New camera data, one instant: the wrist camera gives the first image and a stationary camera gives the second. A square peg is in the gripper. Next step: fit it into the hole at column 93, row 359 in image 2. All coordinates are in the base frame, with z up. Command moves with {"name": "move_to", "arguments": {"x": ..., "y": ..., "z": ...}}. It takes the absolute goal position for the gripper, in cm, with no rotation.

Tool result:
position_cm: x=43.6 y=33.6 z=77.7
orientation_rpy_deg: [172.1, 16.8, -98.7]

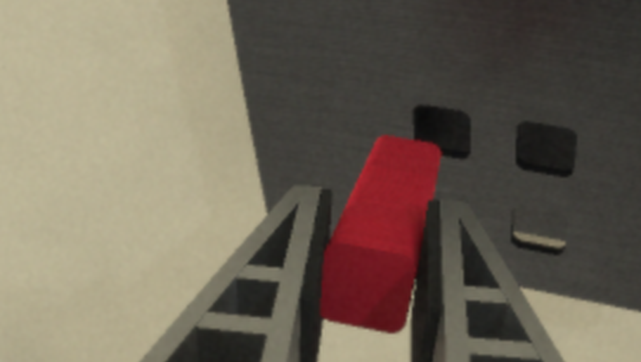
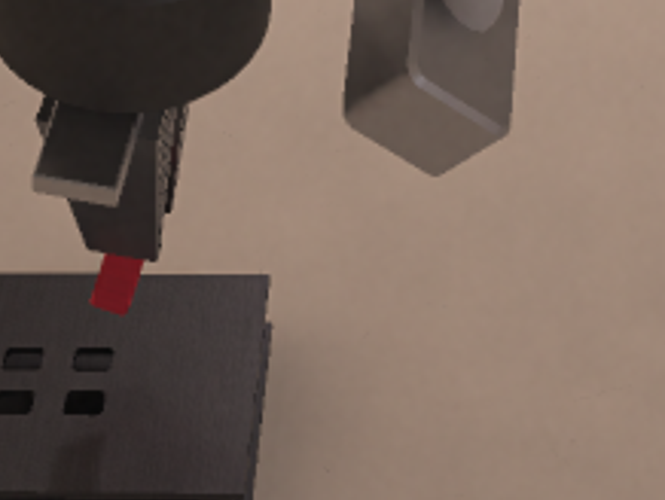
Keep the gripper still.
{"name": "move_to", "arguments": {"x": 43.6, "y": 33.6, "z": 77.7}}
